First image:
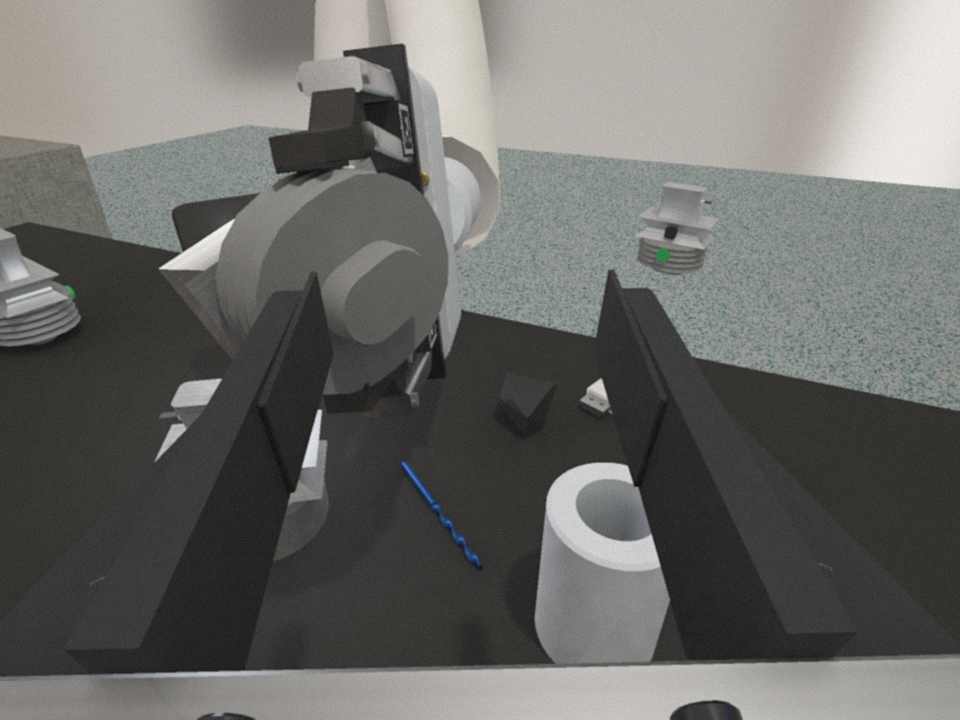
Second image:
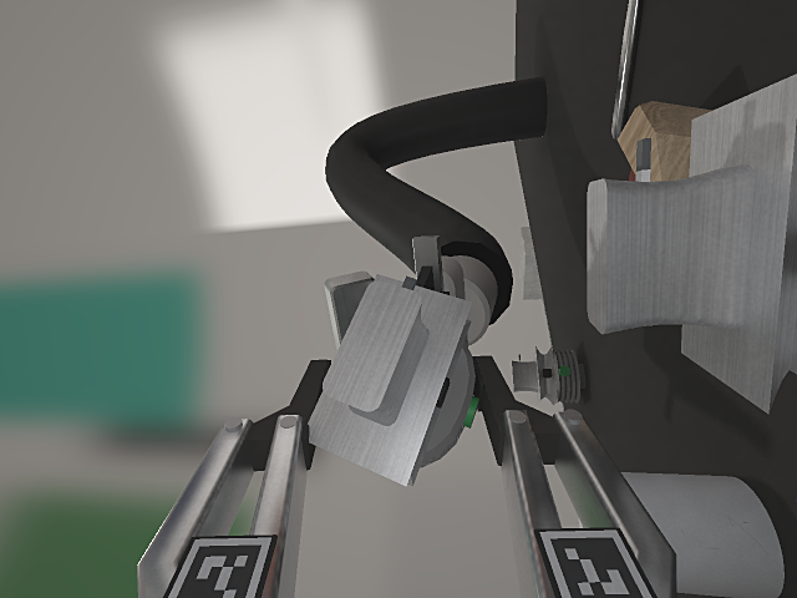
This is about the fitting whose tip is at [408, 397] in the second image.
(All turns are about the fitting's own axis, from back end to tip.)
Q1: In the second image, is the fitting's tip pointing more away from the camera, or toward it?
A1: away

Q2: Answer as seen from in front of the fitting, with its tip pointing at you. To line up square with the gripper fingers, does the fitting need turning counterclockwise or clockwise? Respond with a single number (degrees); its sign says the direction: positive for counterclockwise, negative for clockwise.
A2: -23

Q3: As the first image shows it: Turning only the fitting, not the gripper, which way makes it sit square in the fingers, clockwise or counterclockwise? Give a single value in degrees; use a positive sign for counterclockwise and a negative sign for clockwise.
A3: -23
